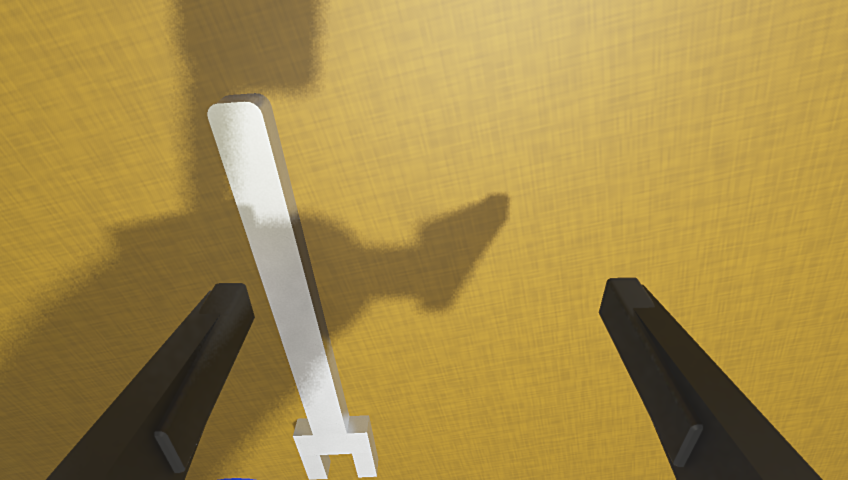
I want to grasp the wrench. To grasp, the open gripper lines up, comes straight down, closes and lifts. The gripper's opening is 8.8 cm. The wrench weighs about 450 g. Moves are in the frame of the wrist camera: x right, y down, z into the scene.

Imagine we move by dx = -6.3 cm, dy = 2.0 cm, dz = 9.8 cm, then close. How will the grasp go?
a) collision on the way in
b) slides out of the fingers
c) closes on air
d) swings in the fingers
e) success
e

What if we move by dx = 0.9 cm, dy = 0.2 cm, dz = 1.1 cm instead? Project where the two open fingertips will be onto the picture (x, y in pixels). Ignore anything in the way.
(300, 304) and (620, 299)

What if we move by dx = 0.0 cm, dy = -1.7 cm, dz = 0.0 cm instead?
(251, 232) and (601, 227)

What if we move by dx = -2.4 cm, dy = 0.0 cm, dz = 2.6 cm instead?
(204, 289) and (489, 285)

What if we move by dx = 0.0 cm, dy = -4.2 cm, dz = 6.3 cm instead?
(313, 172) and (538, 169)
